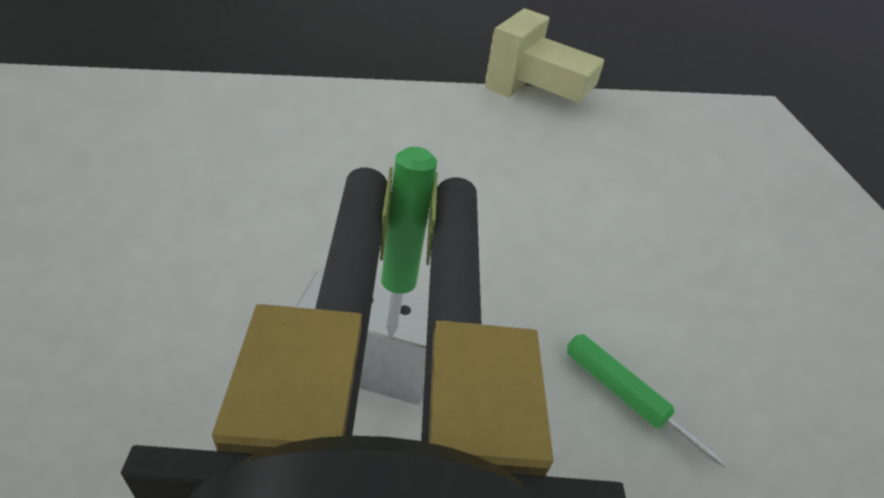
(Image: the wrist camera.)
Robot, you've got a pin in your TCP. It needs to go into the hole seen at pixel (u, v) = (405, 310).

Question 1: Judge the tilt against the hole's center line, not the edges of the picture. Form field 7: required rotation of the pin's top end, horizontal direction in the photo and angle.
Left, 3°
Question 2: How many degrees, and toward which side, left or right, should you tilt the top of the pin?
3 degrees, left
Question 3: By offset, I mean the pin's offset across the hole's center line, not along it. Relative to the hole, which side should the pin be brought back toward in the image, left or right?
Right
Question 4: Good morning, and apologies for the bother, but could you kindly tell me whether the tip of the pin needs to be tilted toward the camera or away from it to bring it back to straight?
Away
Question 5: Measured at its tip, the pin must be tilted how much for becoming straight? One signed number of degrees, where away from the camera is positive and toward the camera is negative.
+7°
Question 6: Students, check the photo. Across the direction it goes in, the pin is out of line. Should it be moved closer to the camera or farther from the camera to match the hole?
Farther
